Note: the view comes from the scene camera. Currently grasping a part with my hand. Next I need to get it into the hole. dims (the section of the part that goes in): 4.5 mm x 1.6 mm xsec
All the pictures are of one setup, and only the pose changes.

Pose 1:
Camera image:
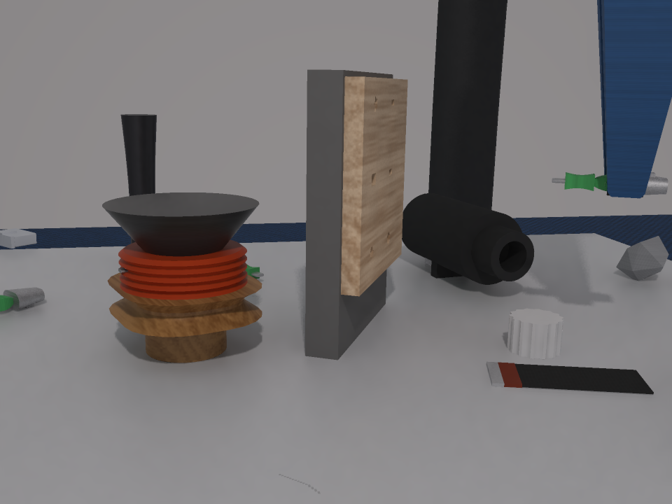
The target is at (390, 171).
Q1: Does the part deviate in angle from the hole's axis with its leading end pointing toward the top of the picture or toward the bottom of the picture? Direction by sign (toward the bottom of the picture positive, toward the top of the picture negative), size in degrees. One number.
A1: 0

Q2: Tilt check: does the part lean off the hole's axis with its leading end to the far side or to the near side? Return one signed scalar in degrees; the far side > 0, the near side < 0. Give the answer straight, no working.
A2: 0

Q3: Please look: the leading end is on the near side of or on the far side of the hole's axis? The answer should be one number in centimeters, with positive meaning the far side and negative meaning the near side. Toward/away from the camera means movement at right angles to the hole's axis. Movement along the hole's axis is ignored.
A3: 0.00

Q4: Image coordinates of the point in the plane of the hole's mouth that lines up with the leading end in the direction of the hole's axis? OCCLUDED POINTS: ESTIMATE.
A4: (390, 171)

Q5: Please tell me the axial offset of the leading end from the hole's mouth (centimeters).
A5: 6.30 cm

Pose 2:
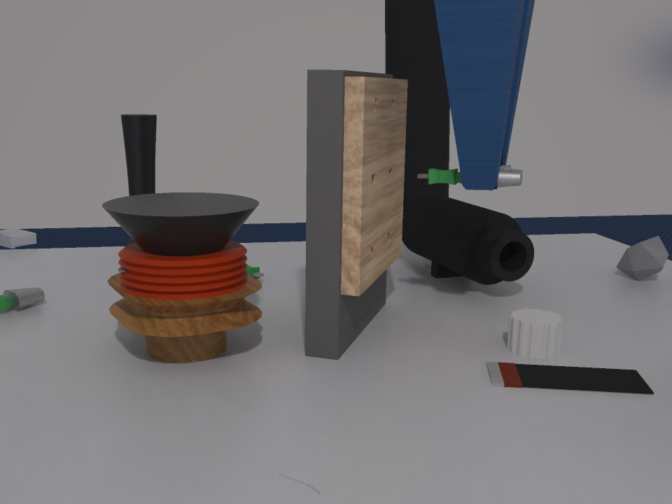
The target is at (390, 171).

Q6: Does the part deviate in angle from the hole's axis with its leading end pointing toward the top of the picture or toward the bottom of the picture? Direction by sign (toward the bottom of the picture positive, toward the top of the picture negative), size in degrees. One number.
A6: +2

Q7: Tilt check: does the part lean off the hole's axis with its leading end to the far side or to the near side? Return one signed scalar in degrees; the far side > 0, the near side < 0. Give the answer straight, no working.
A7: +3

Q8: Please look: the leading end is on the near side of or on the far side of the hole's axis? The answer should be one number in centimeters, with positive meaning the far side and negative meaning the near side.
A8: +0.01

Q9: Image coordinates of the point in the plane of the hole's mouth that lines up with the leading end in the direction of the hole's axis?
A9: (390, 174)

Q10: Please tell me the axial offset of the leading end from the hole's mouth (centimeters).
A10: 1.14 cm

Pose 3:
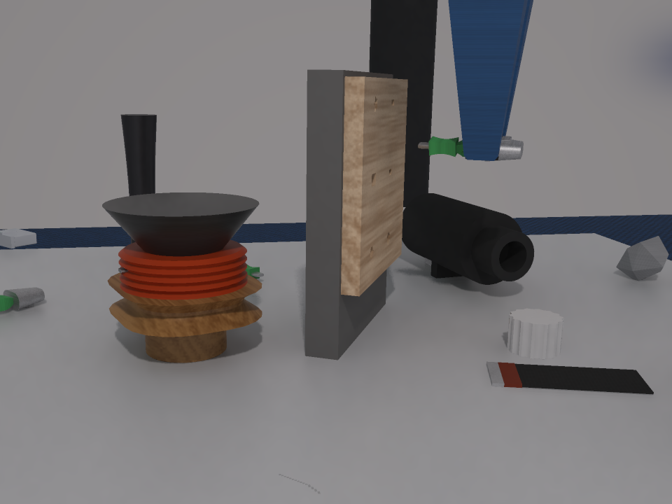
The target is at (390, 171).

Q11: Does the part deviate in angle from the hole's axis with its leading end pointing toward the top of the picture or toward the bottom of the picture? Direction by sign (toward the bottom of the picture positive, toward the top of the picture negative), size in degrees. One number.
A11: -1

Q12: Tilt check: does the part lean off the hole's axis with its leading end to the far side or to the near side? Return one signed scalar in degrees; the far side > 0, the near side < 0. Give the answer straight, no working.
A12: +3

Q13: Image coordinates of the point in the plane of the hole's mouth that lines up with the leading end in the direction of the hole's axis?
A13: (392, 144)

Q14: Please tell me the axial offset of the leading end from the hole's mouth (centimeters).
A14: 1.08 cm

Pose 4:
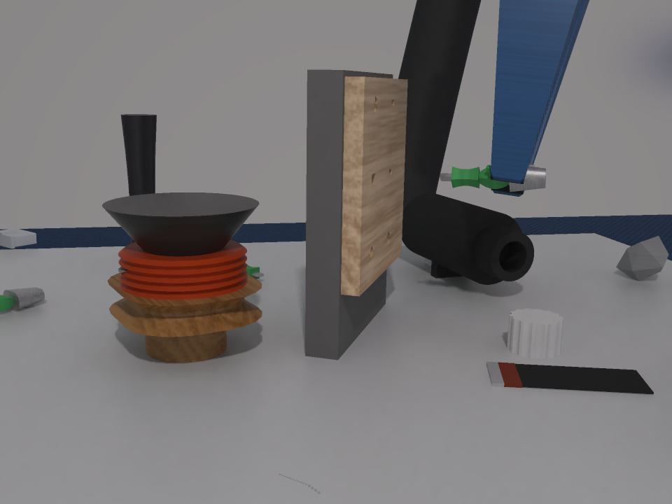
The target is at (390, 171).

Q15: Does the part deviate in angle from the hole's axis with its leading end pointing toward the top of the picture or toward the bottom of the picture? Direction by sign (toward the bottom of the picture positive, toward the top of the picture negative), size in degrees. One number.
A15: +2

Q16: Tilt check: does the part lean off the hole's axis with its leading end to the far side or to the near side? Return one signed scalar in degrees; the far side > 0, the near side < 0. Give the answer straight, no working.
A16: +1

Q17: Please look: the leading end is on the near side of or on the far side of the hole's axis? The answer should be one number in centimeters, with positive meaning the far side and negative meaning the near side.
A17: -0.05

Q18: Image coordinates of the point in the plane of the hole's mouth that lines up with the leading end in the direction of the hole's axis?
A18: (390, 174)

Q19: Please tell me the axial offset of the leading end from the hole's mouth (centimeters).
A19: 2.04 cm

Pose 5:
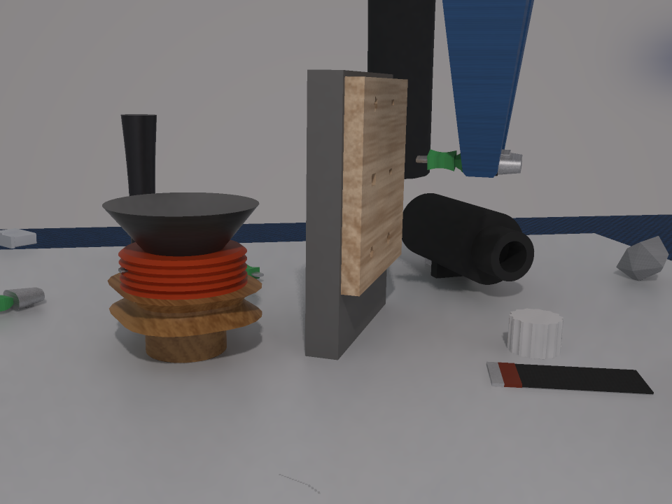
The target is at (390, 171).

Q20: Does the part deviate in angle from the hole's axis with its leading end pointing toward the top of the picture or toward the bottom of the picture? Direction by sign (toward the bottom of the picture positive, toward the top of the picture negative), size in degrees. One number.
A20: 0

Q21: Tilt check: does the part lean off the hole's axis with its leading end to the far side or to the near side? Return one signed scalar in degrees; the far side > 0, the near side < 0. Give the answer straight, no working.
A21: 0

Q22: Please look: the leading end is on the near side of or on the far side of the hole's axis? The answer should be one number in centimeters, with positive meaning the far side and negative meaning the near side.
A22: -0.37

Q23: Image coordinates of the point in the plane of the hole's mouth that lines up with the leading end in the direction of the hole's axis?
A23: (389, 157)

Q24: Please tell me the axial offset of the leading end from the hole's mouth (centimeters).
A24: 1.11 cm

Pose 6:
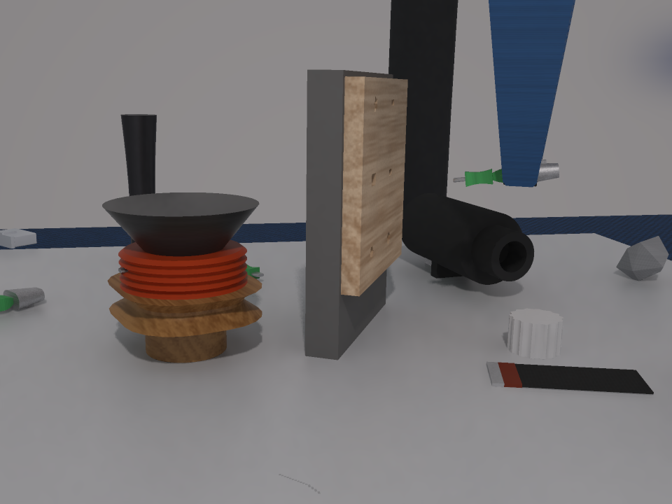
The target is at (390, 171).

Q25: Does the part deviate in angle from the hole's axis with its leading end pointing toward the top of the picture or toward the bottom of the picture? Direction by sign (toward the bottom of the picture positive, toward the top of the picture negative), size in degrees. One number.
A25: +8

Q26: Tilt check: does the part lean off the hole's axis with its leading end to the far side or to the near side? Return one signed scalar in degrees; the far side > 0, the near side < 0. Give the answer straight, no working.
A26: -4

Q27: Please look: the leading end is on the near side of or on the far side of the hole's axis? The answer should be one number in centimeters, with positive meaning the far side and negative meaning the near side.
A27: +0.29

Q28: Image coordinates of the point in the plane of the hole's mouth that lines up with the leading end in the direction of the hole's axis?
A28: (391, 176)

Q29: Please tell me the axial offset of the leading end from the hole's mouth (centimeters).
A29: 2.52 cm

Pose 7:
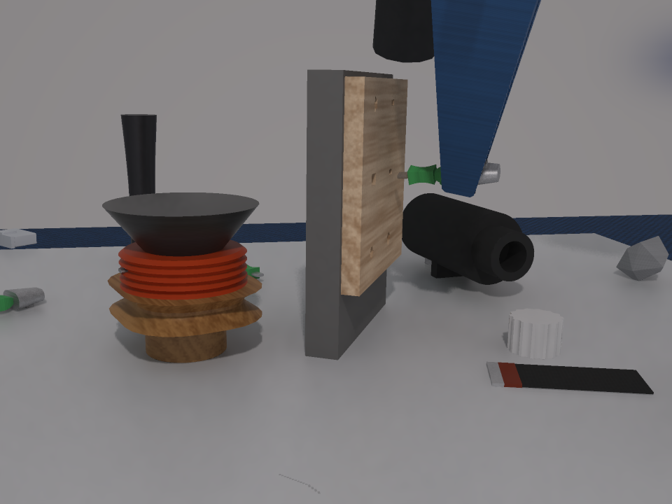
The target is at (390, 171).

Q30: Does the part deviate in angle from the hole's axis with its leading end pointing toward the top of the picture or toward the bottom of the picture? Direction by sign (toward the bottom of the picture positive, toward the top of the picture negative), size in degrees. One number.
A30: +4

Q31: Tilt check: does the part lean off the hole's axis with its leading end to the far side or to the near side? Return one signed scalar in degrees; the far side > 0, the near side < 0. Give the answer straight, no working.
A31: +4

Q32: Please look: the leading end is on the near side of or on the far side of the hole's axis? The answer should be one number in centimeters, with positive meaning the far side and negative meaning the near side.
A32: +0.18

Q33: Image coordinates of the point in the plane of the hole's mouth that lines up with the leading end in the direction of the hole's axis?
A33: (391, 175)

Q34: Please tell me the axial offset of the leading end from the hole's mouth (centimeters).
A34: 0.29 cm

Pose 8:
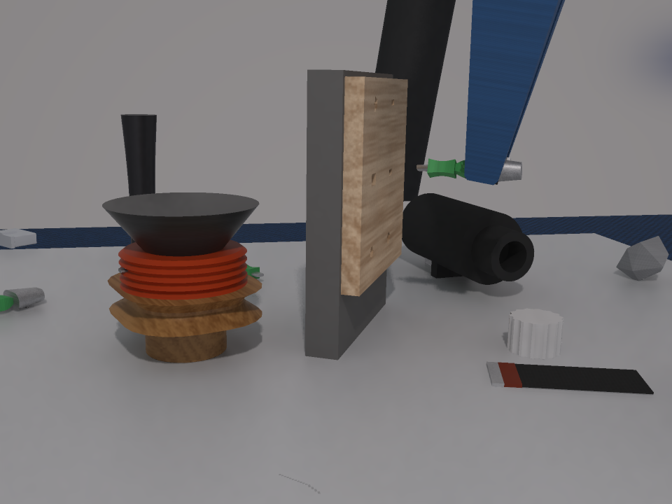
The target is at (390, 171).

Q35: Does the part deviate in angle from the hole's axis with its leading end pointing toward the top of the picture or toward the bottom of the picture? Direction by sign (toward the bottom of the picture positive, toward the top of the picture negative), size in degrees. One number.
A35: +1

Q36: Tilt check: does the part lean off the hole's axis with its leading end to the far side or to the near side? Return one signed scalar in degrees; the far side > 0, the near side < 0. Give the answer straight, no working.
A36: +1

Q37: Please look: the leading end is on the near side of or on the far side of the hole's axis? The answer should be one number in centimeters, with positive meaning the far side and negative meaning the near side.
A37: -0.28

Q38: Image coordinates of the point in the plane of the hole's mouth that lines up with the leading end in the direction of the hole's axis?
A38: (389, 166)

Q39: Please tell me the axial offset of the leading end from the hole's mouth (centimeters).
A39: 1.13 cm
